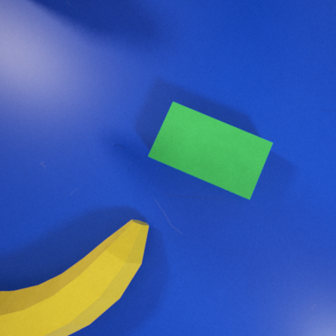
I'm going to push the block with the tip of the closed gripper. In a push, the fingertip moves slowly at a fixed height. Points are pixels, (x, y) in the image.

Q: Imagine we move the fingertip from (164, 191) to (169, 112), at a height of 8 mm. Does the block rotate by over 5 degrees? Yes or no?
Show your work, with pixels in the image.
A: In the image, it goes mostly up.
The center of mass is at (211, 152).
The push's line passes left of the center of mass.
Pushing up, left of the center of mass, turns it clockwise.
Answer: Yes
